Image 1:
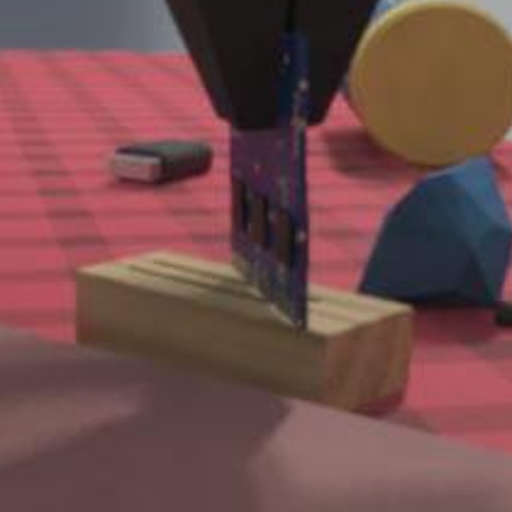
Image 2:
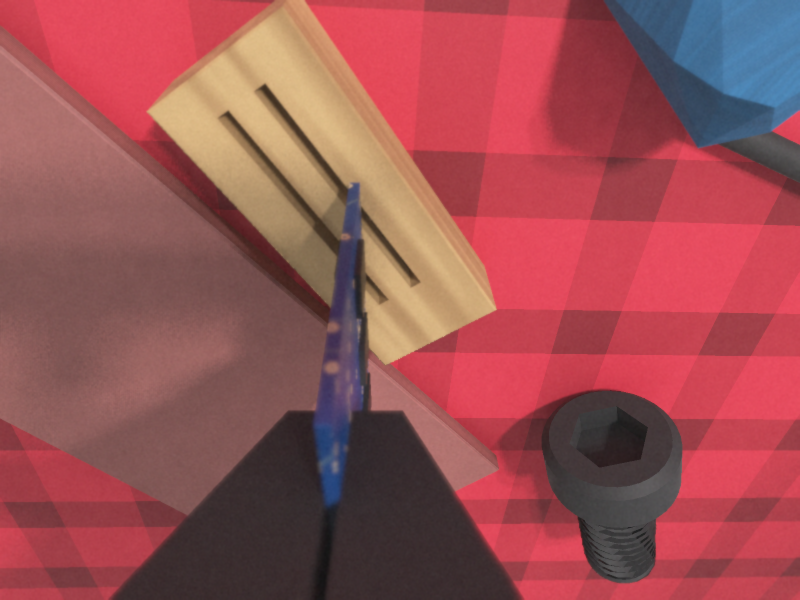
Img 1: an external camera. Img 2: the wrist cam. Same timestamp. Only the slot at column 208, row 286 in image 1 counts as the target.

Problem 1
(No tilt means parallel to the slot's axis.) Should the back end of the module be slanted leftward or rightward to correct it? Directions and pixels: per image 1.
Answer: It should be slanted rightward.

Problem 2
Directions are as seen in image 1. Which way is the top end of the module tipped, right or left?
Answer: It's tipped left.

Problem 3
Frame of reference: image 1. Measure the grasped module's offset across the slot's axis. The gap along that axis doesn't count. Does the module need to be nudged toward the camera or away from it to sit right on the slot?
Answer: Away from it

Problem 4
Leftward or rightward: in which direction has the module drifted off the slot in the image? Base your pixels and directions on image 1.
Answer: Rightward

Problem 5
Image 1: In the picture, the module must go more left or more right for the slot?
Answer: More left
